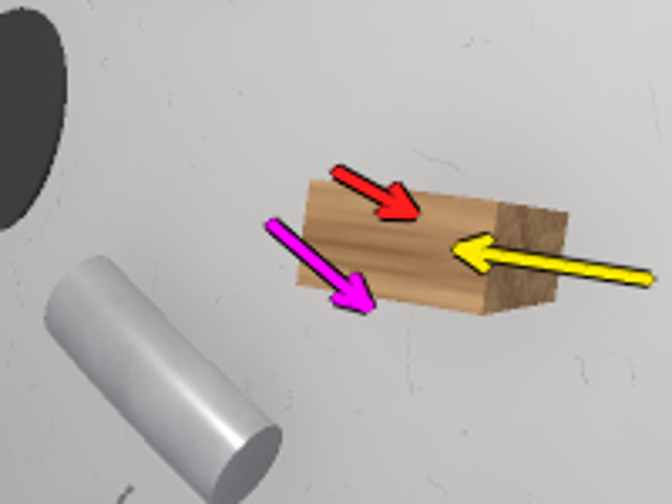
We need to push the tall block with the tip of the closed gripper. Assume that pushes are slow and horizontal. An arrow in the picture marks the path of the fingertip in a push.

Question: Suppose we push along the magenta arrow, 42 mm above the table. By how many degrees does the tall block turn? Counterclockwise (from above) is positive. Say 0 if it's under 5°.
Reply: 27
